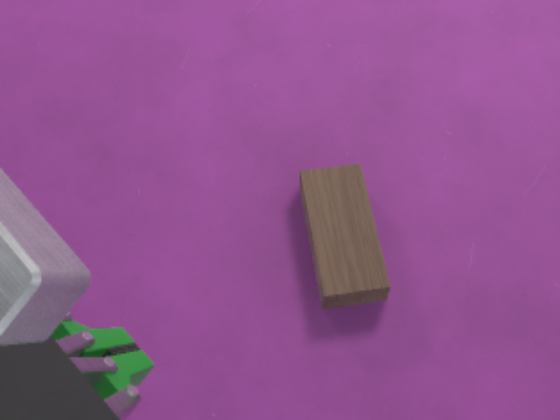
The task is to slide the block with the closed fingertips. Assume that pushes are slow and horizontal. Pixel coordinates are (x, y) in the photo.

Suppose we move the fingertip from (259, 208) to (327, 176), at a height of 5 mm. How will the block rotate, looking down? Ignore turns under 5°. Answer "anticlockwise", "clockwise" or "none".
clockwise
